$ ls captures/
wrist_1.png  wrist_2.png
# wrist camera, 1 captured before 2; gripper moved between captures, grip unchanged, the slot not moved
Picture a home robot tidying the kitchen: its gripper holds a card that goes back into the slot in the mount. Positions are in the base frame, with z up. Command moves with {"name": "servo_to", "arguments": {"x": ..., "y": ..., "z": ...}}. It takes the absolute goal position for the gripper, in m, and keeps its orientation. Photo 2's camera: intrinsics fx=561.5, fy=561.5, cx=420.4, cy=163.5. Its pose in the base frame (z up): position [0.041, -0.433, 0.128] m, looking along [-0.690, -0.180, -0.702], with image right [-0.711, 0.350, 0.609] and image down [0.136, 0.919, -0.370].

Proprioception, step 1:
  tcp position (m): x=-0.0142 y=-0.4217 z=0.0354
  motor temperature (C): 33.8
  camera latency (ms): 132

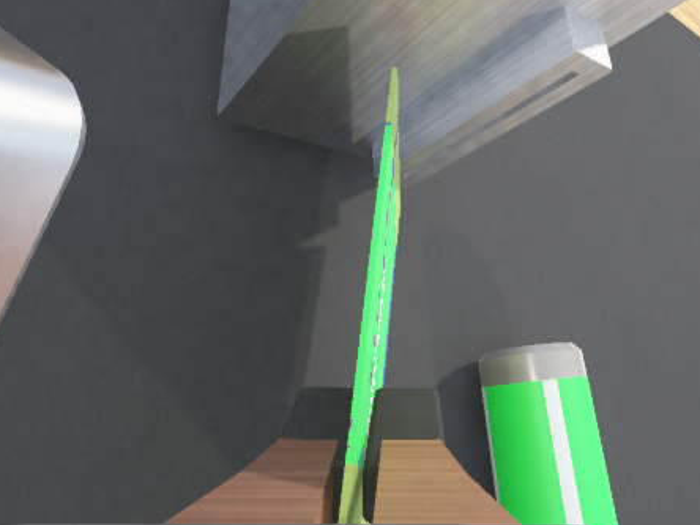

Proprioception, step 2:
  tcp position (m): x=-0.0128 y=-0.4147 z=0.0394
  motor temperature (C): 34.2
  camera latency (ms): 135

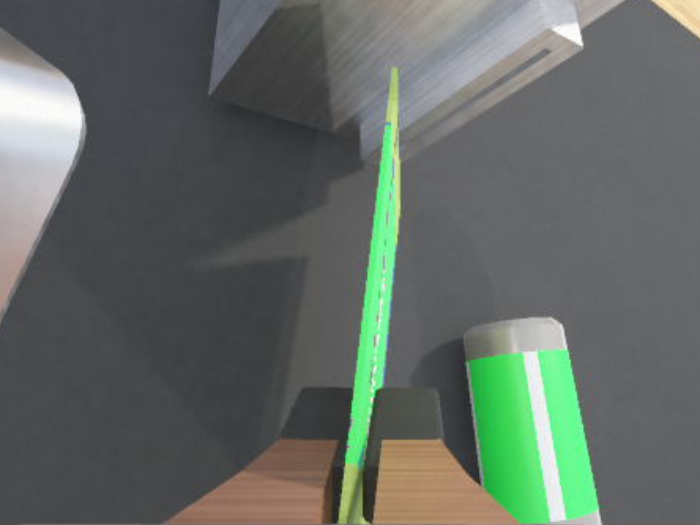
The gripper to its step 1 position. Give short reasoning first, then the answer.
Now at x=-0.0128 y=-0.4147 z=0.0394
Move by x=-0.0014 y=-0.0070 z=-0.0040
x: -0.0128 - 0.0014 = -0.0142
y: -0.4147 - 0.0070 = -0.4217
z: 0.0394 - 0.0040 = 0.0354
Final answer: {"name": "servo_to", "arguments": {"x": -0.0142, "y": -0.4217, "z": 0.0354}}
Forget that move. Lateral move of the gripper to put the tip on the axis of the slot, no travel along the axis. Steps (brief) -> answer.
Now at x=-0.0128 y=-0.4147 z=0.0394
Move by x=-0.0118 y=0.0048 z=0.0054
x: -0.0128 - 0.0118 = -0.0246
y: -0.4147 + 0.0048 = -0.4099
z: 0.0394 + 0.0054 = 0.0448
Final answer: {"name": "servo_to", "arguments": {"x": -0.0246, "y": -0.4099, "z": 0.0448}}
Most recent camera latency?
135 ms
